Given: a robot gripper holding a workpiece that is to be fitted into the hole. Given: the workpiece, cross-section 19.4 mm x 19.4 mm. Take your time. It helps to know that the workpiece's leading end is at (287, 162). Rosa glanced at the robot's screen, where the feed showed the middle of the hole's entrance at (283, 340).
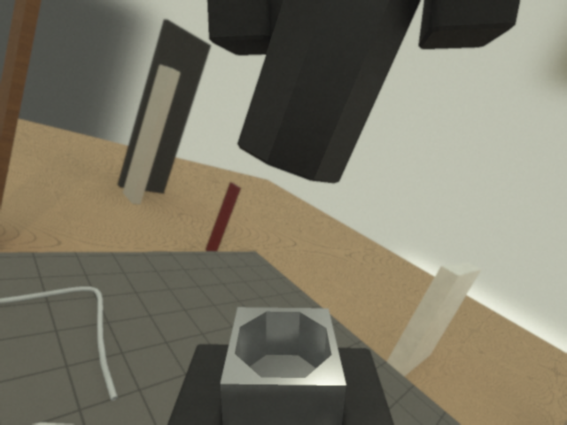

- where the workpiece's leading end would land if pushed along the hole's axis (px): (283, 349)
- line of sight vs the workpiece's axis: 80.5°
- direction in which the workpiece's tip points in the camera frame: [-0.35, 0.88, 0.31]
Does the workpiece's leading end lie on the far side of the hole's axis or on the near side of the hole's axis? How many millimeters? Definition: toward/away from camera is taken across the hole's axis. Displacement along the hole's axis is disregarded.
near side, 3.0 mm
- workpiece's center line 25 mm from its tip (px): (341, 21)
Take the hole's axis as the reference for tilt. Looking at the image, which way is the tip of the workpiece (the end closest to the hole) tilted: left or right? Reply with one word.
left
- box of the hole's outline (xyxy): [235, 311, 330, 378]
